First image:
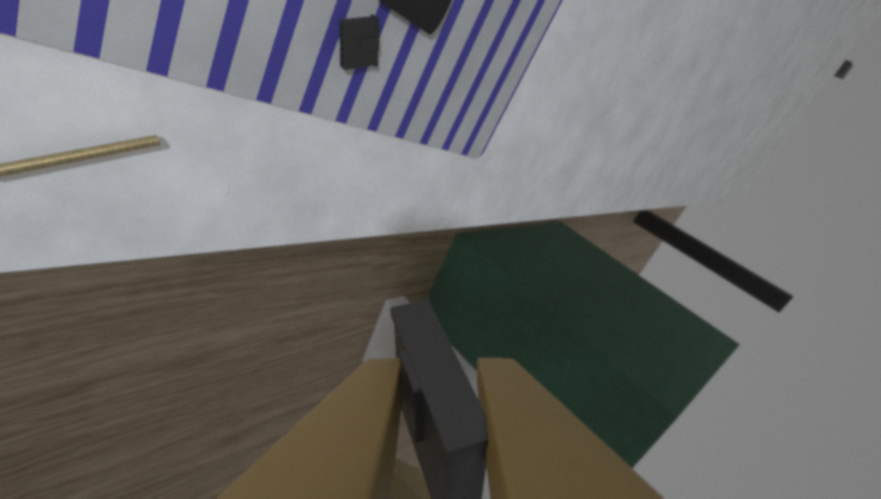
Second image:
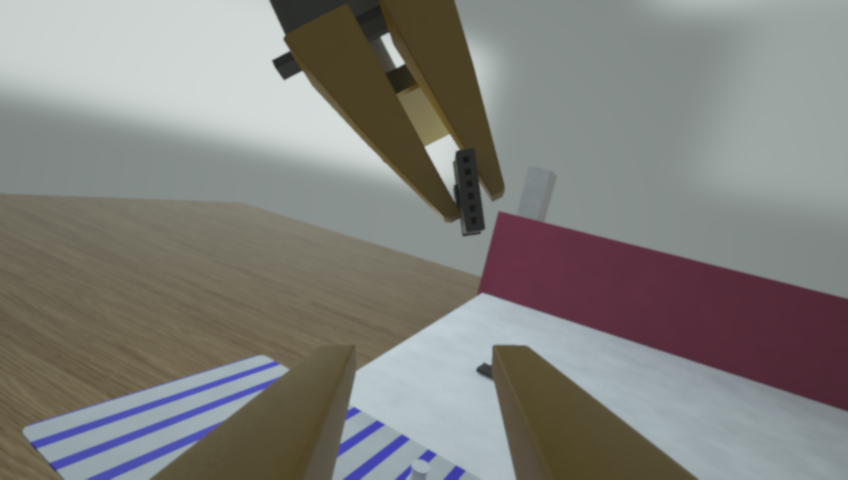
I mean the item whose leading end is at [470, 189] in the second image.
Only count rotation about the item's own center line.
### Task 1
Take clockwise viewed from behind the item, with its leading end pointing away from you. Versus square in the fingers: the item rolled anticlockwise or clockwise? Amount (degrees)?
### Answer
anticlockwise, 19°
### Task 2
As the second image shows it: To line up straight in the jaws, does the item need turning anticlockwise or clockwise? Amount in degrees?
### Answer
anticlockwise, 19°
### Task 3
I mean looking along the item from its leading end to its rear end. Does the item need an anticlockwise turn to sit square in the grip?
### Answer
yes
